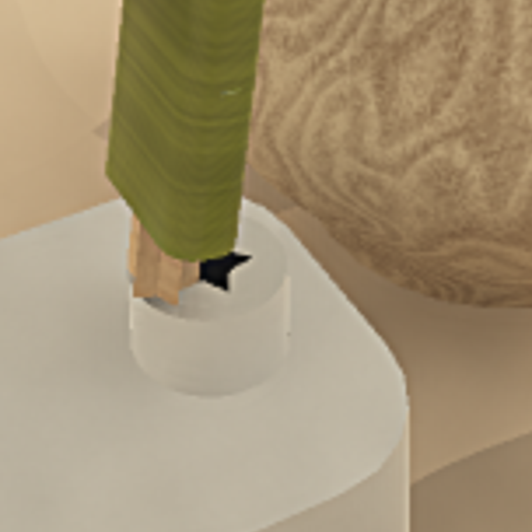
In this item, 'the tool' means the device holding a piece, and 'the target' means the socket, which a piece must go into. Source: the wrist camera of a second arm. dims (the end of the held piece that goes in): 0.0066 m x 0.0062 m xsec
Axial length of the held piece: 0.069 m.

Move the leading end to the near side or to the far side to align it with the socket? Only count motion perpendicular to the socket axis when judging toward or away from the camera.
Far side
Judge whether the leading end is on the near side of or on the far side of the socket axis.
Near side
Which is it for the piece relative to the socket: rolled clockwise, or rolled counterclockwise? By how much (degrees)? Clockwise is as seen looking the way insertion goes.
1° counterclockwise
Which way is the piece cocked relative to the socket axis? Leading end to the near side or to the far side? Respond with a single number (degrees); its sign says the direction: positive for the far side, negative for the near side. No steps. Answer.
-4
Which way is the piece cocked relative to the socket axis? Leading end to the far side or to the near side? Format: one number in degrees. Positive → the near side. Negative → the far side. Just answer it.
4
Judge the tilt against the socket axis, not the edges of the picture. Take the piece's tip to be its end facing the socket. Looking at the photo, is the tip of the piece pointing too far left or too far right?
It's pointing too far left.
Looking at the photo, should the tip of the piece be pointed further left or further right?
It should be pointed further right.
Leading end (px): (160, 283)
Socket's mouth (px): (206, 262)
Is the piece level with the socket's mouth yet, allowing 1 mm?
Yes
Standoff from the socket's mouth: 0.6 mm
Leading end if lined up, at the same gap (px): (206, 256)
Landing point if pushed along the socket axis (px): (160, 289)
